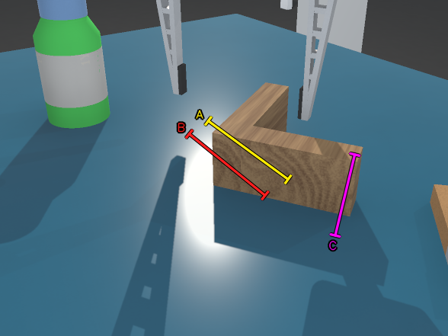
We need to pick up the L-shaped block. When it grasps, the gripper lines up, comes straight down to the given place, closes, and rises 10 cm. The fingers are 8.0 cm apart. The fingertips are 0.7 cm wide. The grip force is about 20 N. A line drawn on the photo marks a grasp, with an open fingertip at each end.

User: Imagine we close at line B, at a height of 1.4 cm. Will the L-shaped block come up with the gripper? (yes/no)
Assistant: no
